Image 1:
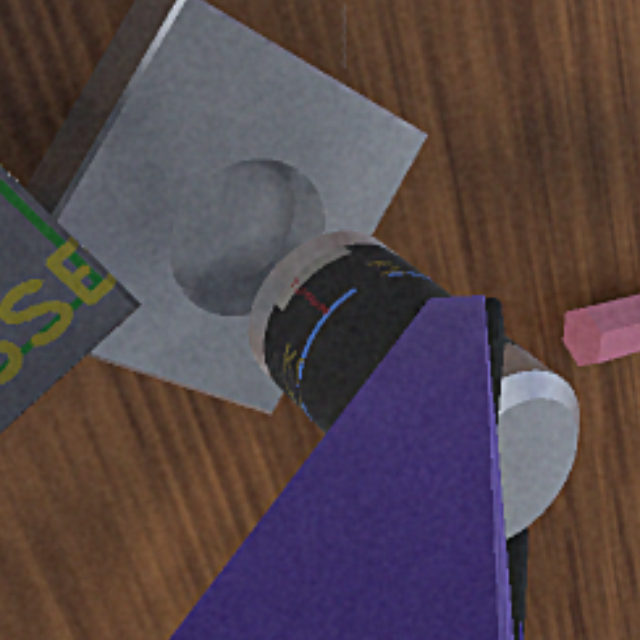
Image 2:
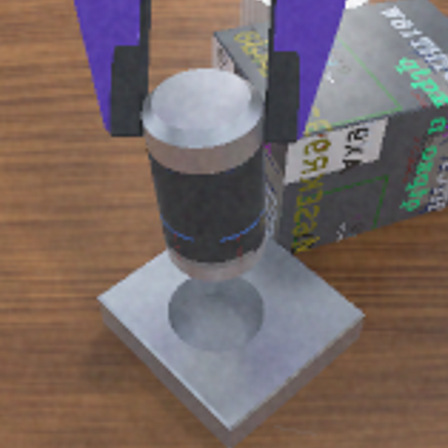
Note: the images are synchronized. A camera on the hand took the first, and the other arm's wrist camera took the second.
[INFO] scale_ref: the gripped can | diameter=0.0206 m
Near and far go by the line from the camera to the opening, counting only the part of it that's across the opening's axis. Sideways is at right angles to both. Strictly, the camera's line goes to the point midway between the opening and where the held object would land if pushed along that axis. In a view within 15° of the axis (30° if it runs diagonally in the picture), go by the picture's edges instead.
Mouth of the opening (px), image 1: (250, 238)
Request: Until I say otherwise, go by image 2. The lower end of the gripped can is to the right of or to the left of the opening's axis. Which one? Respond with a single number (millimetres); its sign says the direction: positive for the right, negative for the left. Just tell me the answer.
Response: 0.0
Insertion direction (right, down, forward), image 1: [-0.64, -0.30, 0.71]
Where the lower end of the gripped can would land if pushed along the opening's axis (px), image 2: (216, 305)
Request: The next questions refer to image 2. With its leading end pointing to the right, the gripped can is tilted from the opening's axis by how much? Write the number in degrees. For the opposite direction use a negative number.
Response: 4
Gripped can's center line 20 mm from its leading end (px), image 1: (407, 379)
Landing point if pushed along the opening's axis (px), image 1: (242, 242)
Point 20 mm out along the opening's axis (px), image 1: (321, 292)
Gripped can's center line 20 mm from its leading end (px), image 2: (209, 179)
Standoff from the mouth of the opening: 21.6 mm
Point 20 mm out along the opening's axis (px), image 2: (216, 256)
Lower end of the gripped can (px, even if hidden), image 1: (319, 301)
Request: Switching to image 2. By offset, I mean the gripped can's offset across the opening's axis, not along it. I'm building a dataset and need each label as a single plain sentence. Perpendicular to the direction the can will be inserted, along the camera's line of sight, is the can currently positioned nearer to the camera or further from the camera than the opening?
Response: It is positioned further from the camera.
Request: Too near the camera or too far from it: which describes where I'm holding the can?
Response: Too far from it.
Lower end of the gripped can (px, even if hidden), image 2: (216, 247)
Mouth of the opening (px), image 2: (216, 310)
